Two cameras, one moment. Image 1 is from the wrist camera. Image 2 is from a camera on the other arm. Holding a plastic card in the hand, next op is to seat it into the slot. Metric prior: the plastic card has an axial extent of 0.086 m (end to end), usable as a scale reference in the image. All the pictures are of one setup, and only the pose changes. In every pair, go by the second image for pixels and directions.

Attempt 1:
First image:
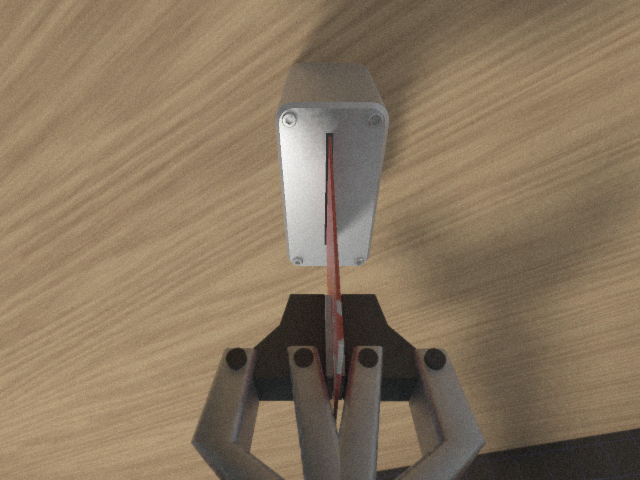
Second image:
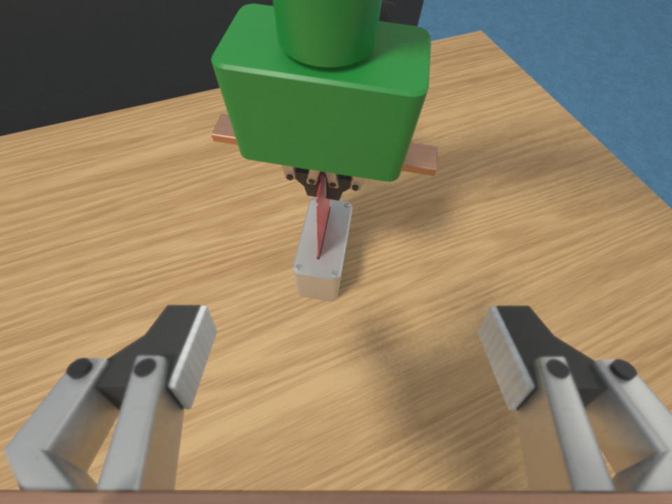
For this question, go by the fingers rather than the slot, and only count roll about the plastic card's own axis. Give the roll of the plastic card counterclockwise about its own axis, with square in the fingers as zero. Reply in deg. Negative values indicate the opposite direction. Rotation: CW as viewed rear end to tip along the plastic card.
0

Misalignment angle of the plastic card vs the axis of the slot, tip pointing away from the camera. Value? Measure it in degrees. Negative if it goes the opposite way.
0

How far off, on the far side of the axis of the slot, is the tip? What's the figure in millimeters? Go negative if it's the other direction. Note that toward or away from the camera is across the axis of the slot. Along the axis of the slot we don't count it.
0

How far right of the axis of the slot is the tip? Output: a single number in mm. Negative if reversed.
0

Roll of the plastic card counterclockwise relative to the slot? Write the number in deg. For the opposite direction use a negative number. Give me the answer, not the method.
0

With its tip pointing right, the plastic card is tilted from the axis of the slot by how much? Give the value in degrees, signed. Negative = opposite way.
0

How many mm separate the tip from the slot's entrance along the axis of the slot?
0 mm

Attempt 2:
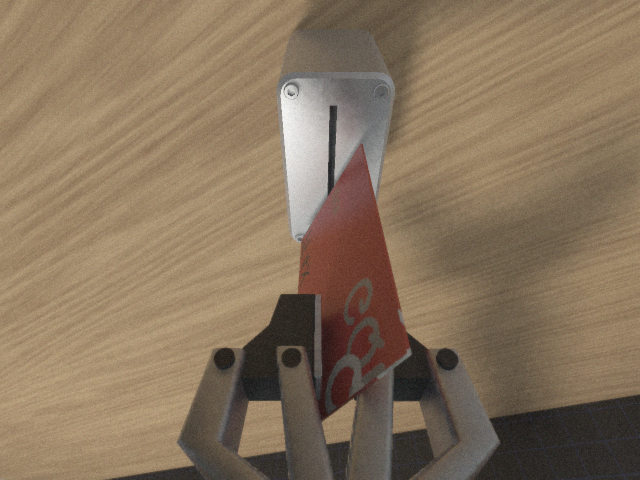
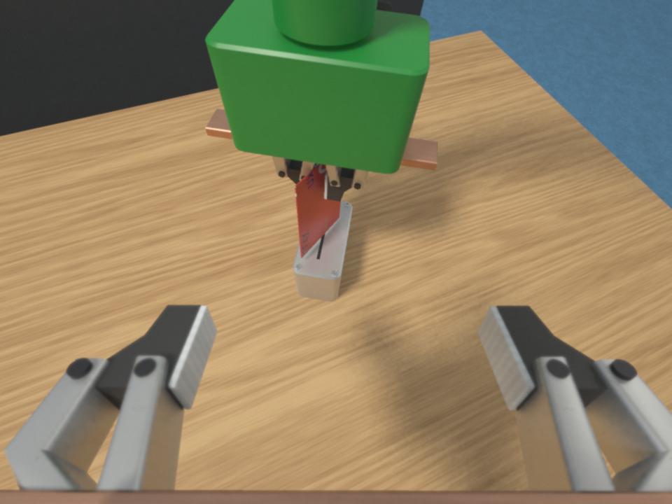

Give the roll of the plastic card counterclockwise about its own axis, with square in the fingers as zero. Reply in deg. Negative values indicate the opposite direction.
-26

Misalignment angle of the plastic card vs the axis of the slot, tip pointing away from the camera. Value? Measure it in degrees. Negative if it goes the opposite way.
-4

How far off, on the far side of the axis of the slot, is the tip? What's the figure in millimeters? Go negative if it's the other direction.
-9

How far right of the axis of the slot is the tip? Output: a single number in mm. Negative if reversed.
-3

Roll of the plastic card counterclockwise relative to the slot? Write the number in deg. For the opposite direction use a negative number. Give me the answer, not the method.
-26

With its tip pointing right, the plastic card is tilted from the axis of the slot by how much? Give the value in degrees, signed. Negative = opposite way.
-1

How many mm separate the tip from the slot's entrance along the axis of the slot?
6 mm
